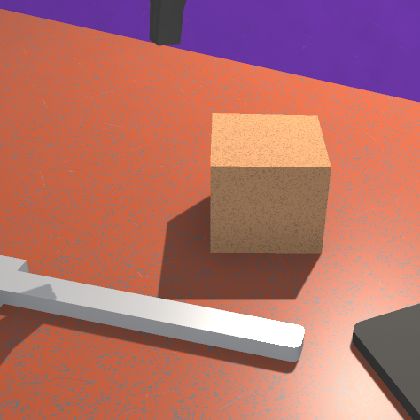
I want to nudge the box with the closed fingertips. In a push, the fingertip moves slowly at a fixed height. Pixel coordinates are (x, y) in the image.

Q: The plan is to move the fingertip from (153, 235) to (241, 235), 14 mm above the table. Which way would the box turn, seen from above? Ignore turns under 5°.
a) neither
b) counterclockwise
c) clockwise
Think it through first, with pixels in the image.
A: In the image, it goes mostly right.
The center of mass is at (265, 182). Projected to the push's height, it's at (264, 208).
The push's line passes below the center of mass.
Pushing right, below the center of mass, turns it counterclockwise.
Answer: b
